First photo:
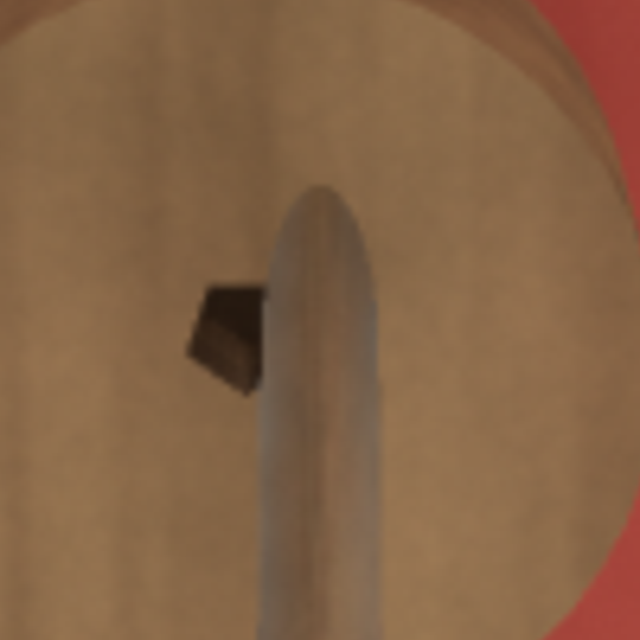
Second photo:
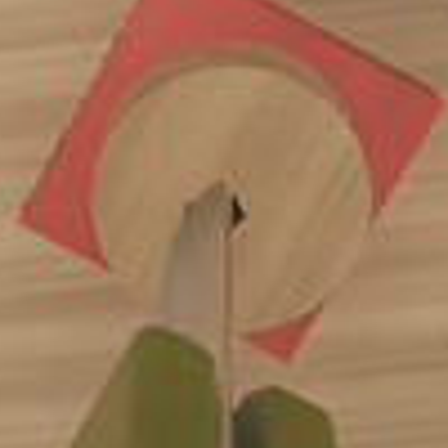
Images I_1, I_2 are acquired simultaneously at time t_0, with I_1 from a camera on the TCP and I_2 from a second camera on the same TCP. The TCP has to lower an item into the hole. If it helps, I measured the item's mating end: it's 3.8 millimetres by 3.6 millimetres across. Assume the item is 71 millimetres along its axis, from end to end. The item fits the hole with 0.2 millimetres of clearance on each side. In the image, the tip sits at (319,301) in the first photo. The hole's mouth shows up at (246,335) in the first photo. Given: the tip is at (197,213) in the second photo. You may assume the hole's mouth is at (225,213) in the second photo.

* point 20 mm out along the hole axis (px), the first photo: (233,573)
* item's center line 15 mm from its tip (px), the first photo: (319,468)
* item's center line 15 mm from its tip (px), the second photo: (197,270)
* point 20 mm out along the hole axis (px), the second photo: (229,293)
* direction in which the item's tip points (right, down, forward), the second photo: [0.00, -0.18, 0.98]
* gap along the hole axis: 0 mm
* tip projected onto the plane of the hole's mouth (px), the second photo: (197,212)
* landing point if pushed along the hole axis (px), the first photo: (319,300)

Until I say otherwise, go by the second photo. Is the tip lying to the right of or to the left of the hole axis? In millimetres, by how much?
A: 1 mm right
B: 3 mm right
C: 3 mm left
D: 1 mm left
C

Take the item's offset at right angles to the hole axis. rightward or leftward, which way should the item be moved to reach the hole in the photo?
rightward
